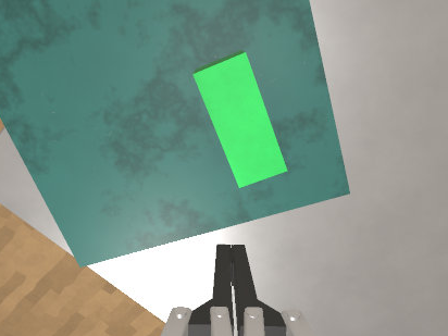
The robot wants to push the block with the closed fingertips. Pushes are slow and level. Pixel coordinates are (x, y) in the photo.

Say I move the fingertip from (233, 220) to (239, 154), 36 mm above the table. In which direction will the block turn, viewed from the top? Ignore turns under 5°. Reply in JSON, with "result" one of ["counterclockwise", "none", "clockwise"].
{"result": "none"}
